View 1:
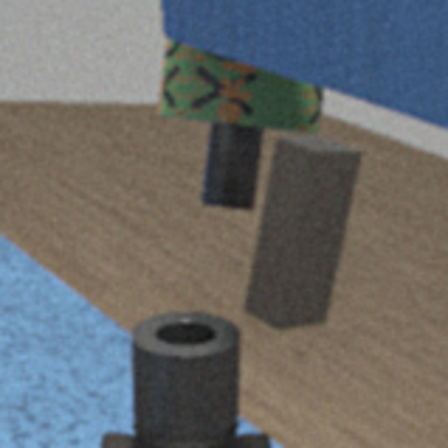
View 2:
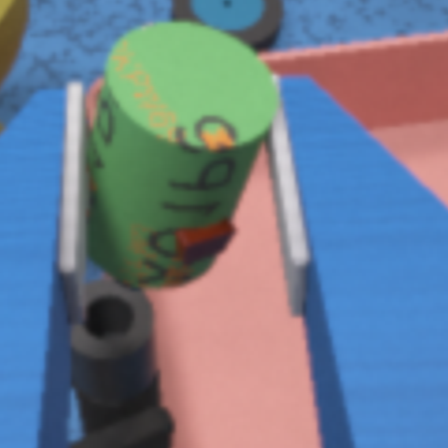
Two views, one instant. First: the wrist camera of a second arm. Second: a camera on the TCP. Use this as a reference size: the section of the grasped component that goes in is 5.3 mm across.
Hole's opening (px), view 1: (185,332)
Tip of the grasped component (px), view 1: (227,207)
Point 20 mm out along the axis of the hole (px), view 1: (185,136)
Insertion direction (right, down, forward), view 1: [0.00, 0.94, 0.33]
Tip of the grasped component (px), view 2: (132,270)
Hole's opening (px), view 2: (107,317)
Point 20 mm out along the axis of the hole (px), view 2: (92,207)
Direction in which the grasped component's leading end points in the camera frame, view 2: [-0.15, 0.75, 0.64]
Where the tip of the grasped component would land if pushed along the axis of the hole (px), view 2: (139,336)
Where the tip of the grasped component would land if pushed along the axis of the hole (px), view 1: (225,324)
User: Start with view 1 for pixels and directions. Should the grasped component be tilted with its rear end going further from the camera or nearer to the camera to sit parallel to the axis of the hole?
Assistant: Nearer
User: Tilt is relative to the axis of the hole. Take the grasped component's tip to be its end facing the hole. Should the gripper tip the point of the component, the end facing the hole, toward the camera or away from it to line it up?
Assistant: Away from it
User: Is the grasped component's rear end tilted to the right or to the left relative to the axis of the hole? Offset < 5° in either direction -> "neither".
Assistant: Right
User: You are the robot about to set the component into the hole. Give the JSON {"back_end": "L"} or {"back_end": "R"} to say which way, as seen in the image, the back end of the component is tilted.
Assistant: {"back_end": "R"}
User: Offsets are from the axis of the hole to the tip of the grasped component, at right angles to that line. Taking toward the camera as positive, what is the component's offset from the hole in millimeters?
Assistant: -2 mm
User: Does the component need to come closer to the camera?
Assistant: Yes.
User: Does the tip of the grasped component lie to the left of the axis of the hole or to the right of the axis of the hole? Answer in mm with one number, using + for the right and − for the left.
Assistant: 4
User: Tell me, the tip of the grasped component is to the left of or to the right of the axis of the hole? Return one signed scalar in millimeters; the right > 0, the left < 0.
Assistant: 4
